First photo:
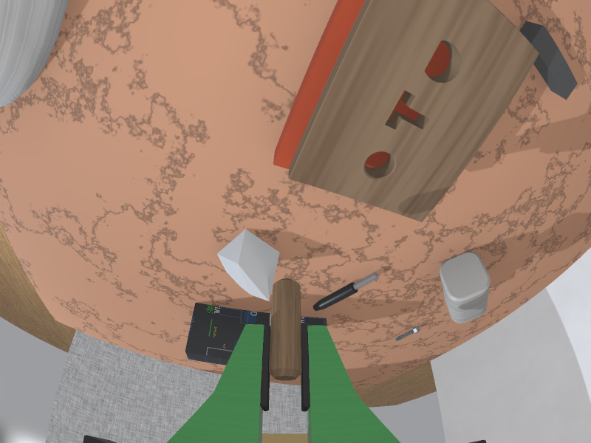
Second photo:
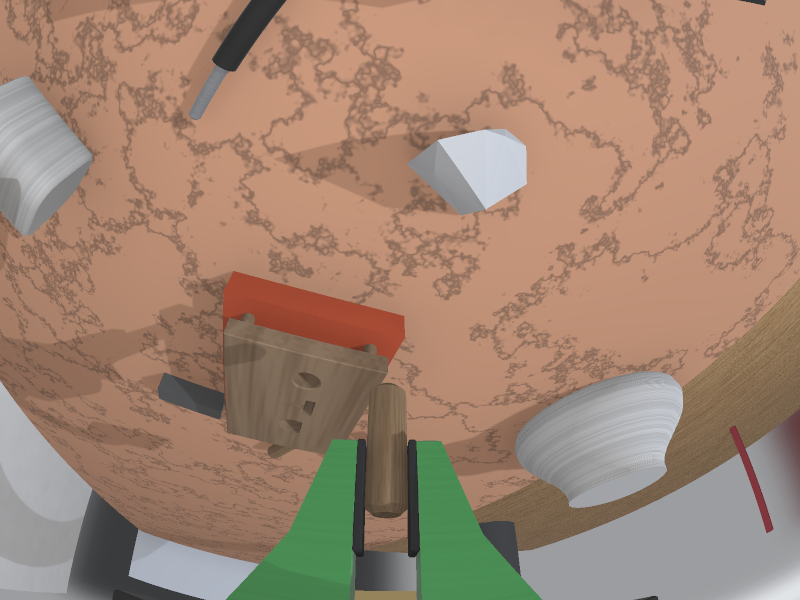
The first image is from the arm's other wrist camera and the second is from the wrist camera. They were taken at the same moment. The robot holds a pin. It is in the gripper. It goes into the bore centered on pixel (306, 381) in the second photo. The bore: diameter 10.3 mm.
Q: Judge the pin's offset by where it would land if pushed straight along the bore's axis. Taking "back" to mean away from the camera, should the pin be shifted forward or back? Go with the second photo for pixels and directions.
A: back

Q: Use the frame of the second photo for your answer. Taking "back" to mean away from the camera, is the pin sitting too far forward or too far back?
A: too far forward
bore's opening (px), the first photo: (380, 166)
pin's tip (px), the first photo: (286, 283)
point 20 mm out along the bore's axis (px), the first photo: (397, 204)
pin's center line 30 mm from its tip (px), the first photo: (285, 370)
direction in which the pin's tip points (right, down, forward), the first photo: [-0.01, -0.68, 0.73]
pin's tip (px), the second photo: (387, 389)
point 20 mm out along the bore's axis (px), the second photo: (297, 429)
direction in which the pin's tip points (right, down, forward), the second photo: [-0.01, -0.68, 0.73]
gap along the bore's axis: 23.2 mm
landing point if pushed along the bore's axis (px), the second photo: (388, 322)
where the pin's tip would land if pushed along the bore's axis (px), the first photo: (287, 233)

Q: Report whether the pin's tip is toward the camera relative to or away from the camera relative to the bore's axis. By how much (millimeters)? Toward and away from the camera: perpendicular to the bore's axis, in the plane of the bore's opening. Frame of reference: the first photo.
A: away, 24.4 mm

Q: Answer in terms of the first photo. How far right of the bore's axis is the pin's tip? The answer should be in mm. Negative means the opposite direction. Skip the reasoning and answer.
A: -36.8

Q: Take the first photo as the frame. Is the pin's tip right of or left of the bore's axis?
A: left
